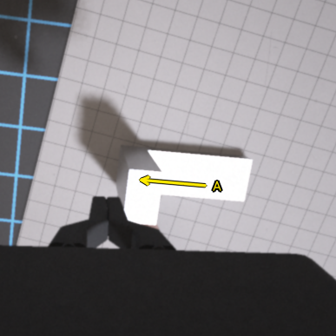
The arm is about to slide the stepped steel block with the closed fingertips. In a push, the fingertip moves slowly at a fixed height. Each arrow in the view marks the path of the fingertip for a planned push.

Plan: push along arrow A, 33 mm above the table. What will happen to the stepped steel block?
It slides along with almost no turn.
